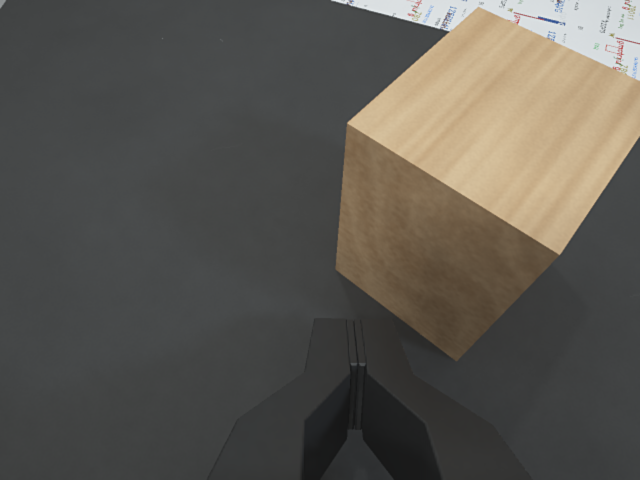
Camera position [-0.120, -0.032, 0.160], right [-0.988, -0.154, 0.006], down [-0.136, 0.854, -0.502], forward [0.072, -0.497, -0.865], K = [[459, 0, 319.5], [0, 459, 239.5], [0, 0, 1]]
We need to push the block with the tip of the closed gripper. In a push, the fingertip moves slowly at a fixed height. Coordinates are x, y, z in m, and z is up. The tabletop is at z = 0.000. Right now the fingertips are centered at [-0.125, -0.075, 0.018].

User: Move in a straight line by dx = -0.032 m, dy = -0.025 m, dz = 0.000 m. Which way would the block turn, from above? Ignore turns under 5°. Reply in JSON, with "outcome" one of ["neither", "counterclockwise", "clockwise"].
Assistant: {"outcome": "counterclockwise"}

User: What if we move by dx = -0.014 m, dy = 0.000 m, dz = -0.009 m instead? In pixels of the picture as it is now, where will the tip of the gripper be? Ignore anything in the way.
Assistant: [393, 364]

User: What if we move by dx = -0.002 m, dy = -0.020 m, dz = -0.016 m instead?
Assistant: [360, 309]

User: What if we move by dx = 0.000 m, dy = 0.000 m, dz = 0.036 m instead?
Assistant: [361, 305]

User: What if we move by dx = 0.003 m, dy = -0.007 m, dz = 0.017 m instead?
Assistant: [350, 306]

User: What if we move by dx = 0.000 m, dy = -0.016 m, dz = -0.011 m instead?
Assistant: [355, 315]
